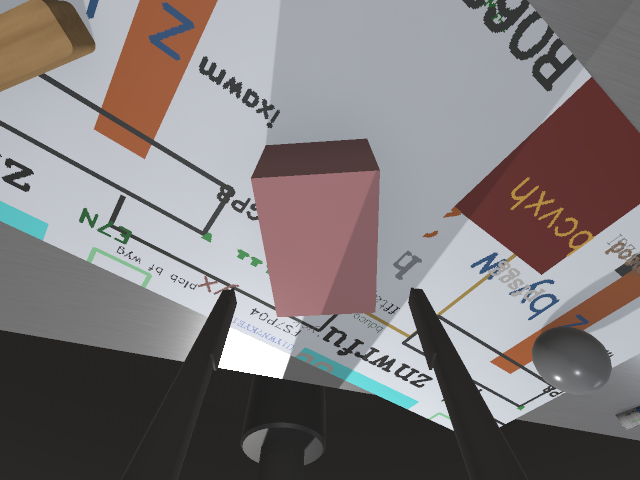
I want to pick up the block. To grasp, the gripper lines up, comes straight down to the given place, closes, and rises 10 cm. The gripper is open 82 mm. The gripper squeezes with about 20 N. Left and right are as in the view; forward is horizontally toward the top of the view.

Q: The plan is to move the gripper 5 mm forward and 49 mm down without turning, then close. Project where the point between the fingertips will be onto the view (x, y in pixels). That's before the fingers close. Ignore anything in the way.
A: (321, 231)

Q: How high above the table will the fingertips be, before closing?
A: 29 mm

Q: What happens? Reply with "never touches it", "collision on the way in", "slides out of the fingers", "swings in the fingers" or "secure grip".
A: secure grip

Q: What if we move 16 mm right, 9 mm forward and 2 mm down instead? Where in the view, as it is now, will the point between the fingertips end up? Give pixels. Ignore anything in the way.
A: (357, 278)
